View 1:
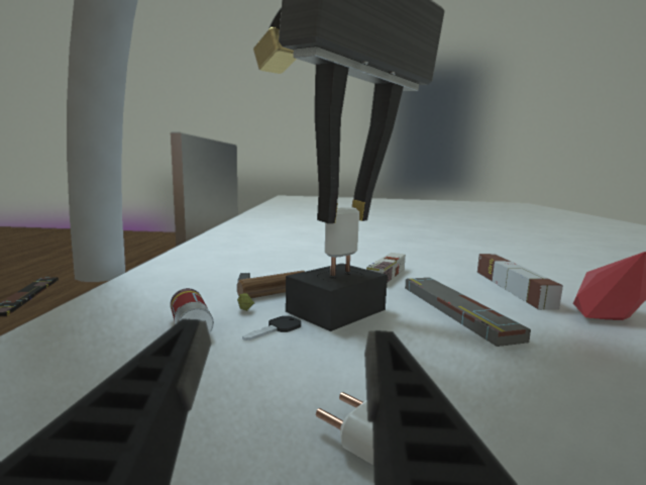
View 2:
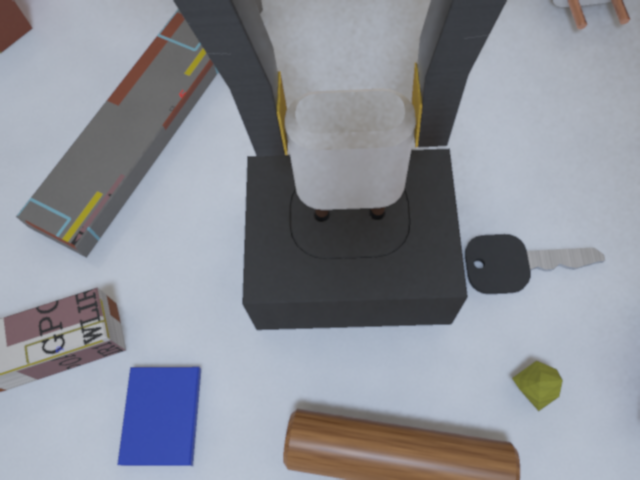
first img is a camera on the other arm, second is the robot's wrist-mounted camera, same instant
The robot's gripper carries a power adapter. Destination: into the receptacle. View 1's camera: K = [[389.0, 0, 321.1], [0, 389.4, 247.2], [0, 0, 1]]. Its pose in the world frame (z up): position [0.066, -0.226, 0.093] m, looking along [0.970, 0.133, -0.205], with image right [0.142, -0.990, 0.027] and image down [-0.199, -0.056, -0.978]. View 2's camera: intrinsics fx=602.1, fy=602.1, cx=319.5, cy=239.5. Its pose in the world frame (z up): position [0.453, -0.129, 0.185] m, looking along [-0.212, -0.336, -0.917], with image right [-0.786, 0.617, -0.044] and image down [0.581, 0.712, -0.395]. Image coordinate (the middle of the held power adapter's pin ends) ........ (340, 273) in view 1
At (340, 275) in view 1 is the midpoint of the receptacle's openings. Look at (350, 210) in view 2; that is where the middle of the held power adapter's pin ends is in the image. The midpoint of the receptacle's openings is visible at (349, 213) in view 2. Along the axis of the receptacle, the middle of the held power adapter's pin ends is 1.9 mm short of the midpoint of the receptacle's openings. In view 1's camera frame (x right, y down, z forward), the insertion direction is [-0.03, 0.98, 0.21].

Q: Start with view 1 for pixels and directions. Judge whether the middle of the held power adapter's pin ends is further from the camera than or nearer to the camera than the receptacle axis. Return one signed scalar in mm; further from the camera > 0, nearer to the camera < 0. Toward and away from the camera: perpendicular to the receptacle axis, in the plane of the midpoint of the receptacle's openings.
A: 0

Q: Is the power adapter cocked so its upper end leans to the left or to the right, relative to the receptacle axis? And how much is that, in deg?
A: 0°

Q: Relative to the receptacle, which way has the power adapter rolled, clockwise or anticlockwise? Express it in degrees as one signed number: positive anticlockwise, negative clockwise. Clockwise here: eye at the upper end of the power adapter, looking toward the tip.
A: 0
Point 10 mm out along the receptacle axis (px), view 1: (340, 264)
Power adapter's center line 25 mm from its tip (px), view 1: (341, 245)
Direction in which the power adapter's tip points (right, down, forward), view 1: [-0.03, 0.98, 0.20]
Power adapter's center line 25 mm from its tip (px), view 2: (350, 174)
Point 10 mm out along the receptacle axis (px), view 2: (349, 200)
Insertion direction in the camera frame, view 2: [0.04, 0.40, 0.92]
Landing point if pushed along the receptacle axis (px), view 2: (349, 213)
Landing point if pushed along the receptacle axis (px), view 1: (340, 275)
